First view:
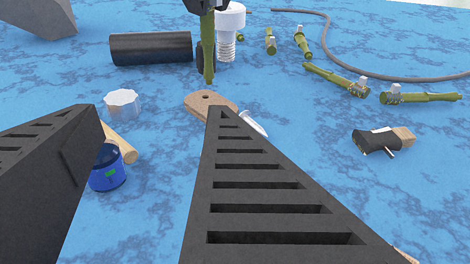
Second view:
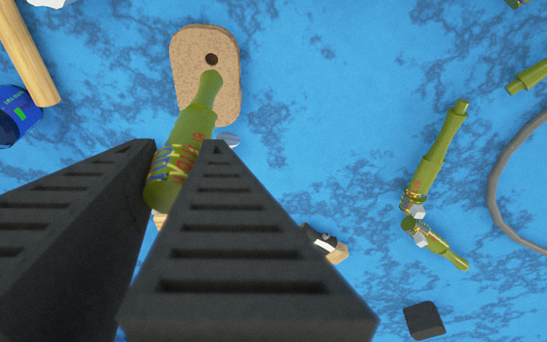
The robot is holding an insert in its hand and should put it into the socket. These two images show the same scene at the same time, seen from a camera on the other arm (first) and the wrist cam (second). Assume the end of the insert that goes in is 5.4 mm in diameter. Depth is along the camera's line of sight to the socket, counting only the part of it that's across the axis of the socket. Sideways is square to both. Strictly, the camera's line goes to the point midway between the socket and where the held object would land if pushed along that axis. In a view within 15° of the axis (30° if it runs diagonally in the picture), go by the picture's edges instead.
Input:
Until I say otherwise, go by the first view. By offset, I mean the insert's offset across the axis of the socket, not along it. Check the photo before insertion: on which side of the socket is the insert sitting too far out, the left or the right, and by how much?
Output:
The right, 3.2 mm
